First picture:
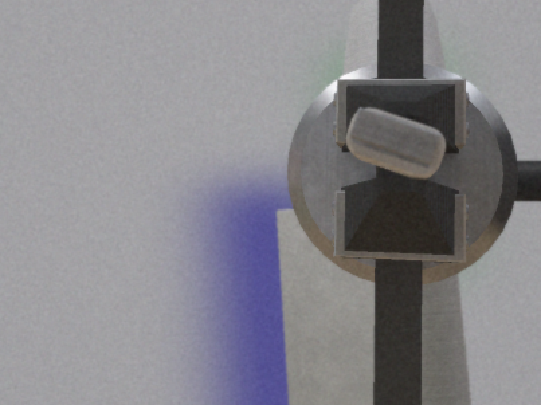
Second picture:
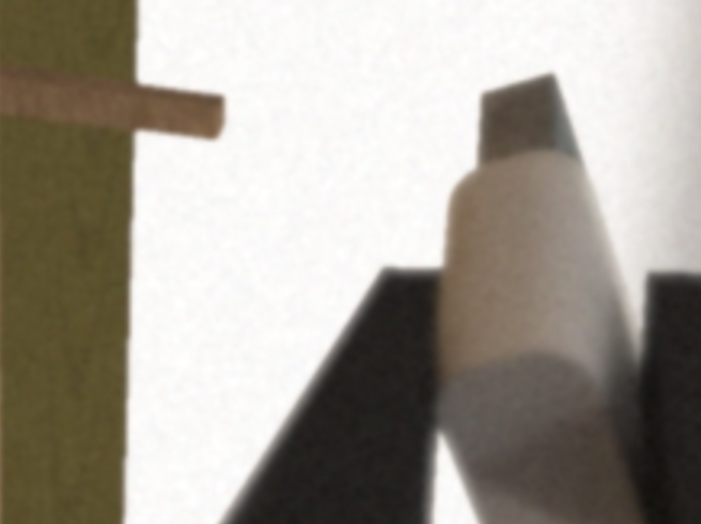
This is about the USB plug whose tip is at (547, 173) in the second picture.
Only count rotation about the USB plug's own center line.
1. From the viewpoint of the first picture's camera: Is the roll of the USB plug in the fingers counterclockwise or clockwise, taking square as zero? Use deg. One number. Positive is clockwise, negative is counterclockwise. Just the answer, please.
+18.5
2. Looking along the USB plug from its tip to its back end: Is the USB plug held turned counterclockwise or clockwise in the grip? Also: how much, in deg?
Clockwise, 18.5°
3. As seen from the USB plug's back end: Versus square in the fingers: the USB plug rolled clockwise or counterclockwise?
Counterclockwise
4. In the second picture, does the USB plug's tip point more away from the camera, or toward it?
Away
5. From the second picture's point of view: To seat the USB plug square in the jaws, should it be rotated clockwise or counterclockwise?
Clockwise
